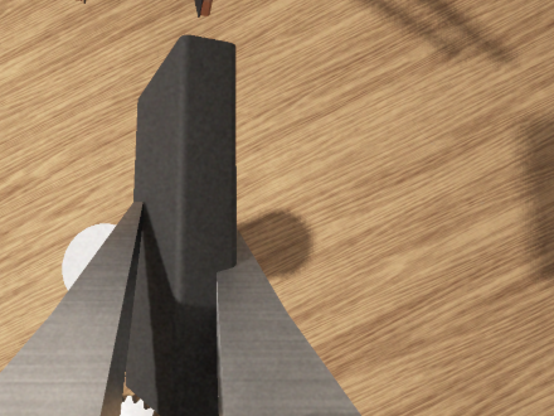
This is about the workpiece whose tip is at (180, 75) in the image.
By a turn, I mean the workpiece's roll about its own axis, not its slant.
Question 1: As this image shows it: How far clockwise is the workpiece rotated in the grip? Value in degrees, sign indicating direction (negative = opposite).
20
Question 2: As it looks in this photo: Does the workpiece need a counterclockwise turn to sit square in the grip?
yes
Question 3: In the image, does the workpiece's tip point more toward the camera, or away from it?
away
